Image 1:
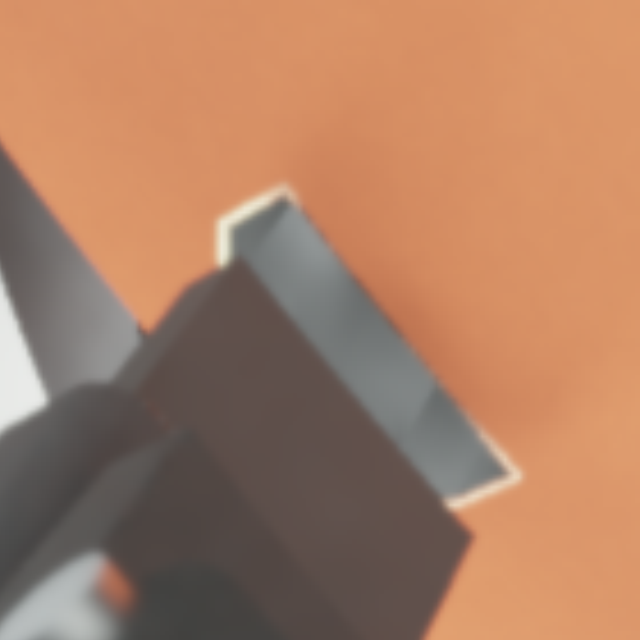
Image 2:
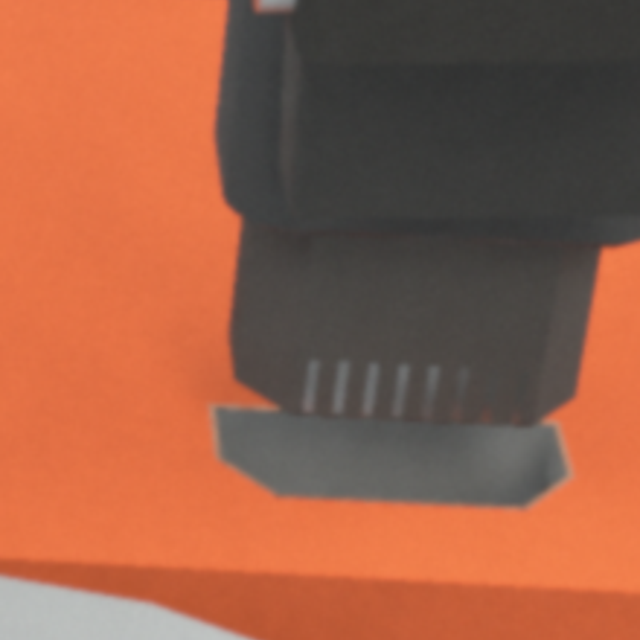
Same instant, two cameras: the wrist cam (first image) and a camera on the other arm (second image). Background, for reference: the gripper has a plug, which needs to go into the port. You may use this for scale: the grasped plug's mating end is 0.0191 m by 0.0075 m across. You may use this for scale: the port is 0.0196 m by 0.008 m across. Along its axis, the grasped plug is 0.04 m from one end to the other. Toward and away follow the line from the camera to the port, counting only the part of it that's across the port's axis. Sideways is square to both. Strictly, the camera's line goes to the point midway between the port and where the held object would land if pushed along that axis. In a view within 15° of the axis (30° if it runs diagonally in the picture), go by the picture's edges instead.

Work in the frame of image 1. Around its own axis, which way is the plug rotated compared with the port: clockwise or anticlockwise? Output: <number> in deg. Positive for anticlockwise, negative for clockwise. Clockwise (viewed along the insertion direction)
0

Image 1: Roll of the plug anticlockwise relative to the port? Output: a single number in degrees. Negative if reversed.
0

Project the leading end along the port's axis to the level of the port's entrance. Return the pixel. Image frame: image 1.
(350, 362)

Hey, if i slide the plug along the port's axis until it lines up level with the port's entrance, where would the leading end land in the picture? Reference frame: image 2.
(391, 458)

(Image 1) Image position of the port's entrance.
(350, 363)

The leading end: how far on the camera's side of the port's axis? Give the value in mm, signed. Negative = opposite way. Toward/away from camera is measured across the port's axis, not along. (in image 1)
0

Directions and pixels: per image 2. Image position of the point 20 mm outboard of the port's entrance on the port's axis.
(434, 162)

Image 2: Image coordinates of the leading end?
(402, 384)

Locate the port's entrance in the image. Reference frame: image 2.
(392, 458)

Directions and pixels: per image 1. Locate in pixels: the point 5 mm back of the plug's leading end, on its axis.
(276, 479)

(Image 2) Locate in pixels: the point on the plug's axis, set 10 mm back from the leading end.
(423, 236)

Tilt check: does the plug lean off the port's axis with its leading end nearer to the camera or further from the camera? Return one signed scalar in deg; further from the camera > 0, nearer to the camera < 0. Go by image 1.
0

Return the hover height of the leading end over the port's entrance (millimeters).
5 mm

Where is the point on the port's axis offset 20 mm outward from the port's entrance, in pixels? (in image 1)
(197, 608)

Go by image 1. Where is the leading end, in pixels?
(313, 420)
